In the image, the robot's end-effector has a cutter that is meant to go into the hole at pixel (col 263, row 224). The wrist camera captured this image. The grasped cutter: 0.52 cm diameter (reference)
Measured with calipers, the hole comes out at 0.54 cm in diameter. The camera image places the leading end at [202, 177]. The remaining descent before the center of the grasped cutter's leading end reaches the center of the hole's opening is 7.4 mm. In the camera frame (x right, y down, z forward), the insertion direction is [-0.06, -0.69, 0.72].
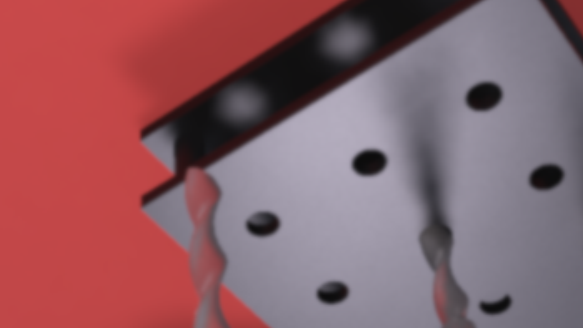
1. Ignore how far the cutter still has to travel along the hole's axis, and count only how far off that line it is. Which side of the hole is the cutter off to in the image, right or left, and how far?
Left, 8.2 mm

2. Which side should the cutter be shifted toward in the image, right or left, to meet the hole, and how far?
Right, 8.2 mm

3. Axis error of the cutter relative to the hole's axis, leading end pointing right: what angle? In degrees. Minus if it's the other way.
-0.3

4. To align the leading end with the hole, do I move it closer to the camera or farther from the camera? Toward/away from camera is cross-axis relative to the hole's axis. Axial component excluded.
farther

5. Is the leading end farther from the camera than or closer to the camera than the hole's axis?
closer

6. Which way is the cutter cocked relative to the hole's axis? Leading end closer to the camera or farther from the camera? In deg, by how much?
closer, 3.2°

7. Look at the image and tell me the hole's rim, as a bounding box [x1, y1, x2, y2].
[245, 211, 280, 237]

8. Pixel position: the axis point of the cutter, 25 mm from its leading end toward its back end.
[211, 313]

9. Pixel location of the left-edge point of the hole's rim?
[245, 225]

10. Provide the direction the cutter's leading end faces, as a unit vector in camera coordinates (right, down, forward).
[-0.07, -0.73, 0.68]

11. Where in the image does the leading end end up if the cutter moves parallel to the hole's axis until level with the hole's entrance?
[200, 144]

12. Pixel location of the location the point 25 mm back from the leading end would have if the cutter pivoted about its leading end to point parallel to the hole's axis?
[210, 306]
